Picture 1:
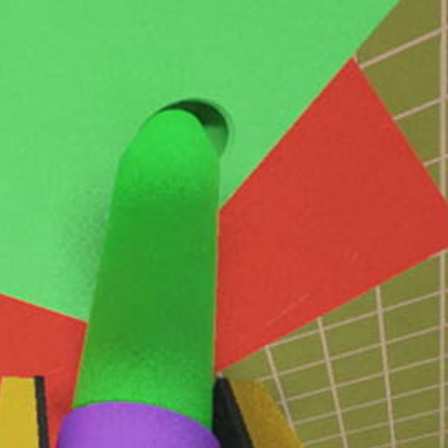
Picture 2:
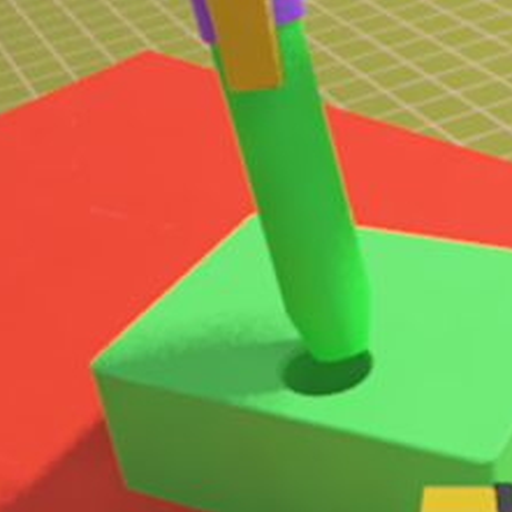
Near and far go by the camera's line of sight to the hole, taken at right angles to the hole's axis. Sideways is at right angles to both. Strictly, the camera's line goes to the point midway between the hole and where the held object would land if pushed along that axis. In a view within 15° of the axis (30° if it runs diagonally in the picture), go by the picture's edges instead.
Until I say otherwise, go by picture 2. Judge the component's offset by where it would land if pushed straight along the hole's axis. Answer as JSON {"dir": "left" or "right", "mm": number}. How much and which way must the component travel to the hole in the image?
{"dir": "left", "mm": 4.4}

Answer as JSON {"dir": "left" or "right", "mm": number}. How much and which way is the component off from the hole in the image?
{"dir": "right", "mm": 4.4}

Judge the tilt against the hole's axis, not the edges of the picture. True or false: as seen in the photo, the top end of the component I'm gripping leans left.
True

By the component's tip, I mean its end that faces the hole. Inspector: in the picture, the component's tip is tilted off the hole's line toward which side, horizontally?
Right

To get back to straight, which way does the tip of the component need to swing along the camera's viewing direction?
Away from the camera

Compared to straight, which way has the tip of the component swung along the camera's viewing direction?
Toward the camera

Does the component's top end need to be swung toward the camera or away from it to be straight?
The top end needs to be swung toward the camera.

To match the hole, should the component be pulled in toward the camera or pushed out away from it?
Pulled in

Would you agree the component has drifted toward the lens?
No

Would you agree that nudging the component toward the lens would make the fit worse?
No
